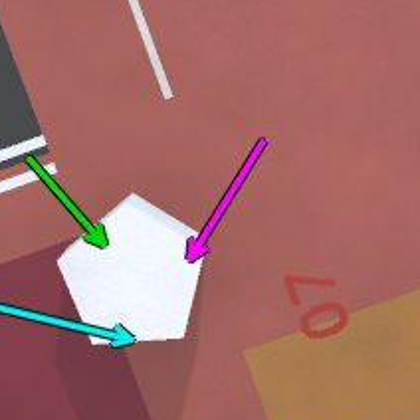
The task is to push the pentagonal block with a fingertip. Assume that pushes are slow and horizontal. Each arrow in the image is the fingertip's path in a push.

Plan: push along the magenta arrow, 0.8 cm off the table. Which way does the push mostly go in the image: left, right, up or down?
down

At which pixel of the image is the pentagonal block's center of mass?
(135, 272)

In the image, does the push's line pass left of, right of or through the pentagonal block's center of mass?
Right of it

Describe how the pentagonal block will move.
It slides, and turns clockwise by about 20° (seen from above).
